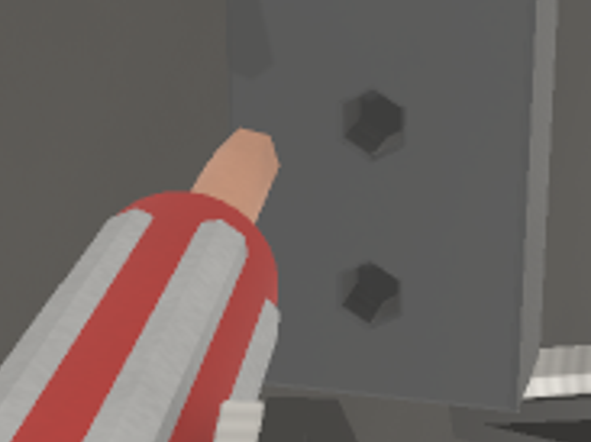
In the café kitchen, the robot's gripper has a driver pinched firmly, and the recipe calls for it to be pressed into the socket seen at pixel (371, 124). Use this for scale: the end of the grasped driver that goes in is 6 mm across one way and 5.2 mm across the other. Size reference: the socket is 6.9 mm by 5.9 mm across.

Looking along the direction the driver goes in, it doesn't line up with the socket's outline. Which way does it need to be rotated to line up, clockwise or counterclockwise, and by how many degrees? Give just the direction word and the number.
clockwise 17

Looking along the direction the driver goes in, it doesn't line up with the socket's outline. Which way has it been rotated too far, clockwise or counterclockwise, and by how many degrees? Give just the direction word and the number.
counterclockwise 17

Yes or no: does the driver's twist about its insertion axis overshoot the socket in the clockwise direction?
No

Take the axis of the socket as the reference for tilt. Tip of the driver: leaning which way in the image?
Left

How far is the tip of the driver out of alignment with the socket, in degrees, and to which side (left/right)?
10 degrees, left

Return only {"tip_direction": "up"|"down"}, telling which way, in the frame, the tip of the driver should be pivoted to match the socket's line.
{"tip_direction": "up"}

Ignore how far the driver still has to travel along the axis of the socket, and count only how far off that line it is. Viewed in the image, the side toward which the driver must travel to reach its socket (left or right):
Right

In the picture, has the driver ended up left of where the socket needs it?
Yes
